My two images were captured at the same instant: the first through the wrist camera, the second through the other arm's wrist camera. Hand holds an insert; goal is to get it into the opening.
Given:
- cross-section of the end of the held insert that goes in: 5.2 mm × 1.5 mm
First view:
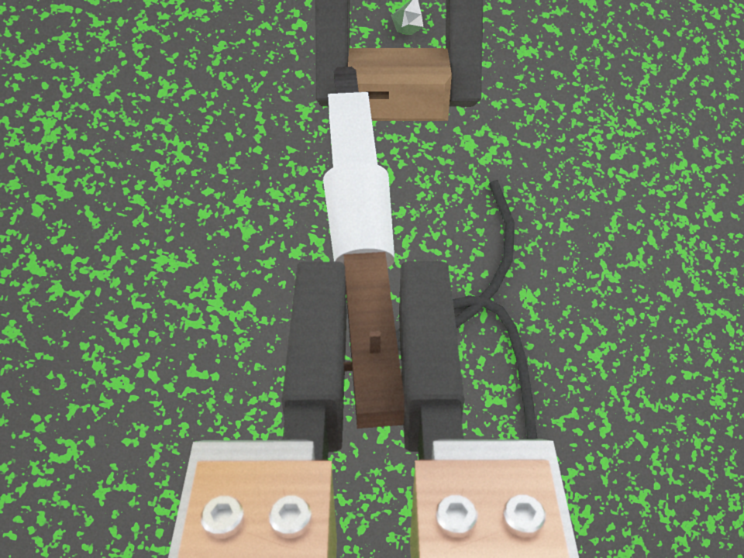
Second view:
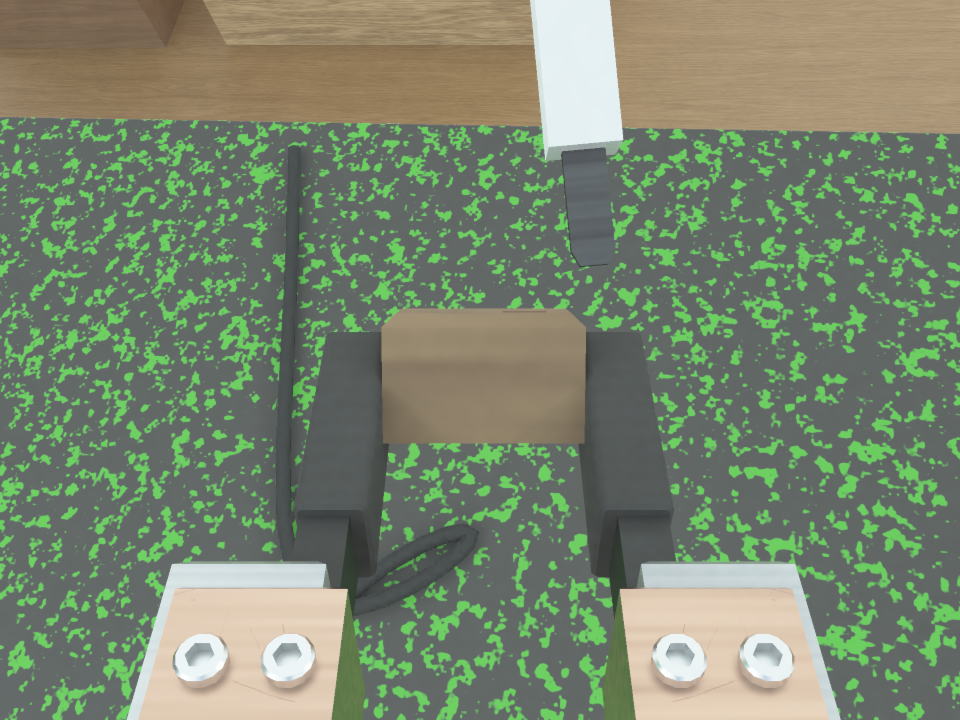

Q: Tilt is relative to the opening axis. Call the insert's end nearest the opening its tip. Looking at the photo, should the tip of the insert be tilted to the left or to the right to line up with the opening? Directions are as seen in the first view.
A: To the right.

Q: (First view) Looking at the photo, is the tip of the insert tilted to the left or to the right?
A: To the left.

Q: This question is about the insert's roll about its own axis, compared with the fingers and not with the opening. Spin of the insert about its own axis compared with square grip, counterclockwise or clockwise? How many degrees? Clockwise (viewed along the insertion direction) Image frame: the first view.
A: 0°

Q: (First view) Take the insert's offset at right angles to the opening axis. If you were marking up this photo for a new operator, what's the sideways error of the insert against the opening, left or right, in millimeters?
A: Left, 8.2 mm

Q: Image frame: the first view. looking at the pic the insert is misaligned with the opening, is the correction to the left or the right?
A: to the right

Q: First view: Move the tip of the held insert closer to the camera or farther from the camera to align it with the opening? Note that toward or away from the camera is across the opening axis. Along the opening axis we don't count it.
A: Farther

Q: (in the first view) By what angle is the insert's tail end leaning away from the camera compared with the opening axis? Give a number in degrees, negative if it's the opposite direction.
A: 9

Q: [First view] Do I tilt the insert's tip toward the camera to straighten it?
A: No.
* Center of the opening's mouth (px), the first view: (377, 95)
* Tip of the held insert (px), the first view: (344, 68)
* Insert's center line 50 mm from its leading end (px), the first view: (360, 224)
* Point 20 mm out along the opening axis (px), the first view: (377, 137)
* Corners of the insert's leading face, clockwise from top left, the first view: (337, 67), (351, 66), (351, 69), (337, 70)
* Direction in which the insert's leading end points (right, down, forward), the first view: [-0.09, -0.78, 0.62]
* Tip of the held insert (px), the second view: (594, 265)
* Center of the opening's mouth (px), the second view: (524, 311)
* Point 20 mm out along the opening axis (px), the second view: (525, 155)
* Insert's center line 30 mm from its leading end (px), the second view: (570, 17)
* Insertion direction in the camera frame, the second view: [0.00, 0.99, 0.13]
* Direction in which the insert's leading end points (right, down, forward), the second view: [0.09, 1.00, -0.03]
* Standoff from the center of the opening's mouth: 6.2 mm
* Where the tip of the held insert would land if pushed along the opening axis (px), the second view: (593, 317)
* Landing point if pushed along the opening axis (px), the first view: (345, 56)

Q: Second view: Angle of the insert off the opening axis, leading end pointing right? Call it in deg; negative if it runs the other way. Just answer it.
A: 6

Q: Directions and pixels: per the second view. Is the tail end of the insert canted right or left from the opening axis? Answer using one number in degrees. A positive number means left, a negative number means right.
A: 6
